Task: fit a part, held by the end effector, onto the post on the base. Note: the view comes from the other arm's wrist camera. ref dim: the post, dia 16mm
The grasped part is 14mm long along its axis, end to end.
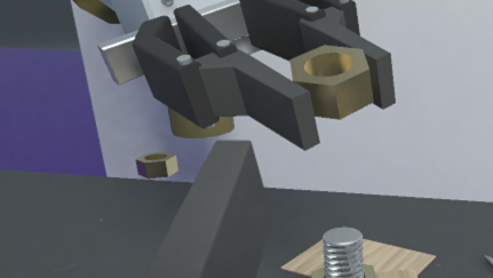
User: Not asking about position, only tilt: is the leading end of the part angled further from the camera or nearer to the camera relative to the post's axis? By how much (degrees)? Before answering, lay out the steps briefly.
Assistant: If it were straight, the part would be seen about 78° from end-on
It's seen about 59° from end-on
Its back end leans 78 - 59 = 19° nearer to the camera, so its leading end points further from the camera
Answer: Further, 19°
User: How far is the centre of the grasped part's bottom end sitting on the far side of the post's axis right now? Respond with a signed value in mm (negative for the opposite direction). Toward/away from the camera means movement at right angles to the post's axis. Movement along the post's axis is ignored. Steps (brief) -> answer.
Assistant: Leading end at [335, 98], post at [342, 235]
Gap along the axis ≈ 54.4 mm
Pushed straight on, it lands at [341, 234]
Its miss has a component of 0.1 px further from the camera
Scale that way ≈ 1.09 px/mm
Offset = 0.1 / 1.09 = 0.1 mm
Answer: +0.1
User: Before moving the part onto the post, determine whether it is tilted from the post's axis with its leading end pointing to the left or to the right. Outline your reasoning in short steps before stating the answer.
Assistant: Leading end at [335, 98]
10 mm back along its center line: [330, 73]
If it were straight, that would be at [333, 70]
The difference has a component of 3.3 px to the left
At about 2.91 px/mm, that's 3.3 / 2.91 = 1.1 mm
Its back end leans asin(1.1 / 10) = 6° that way, so its leading end points to the right
Answer: Right
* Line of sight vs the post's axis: 65°
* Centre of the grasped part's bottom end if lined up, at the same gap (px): [336, 98]
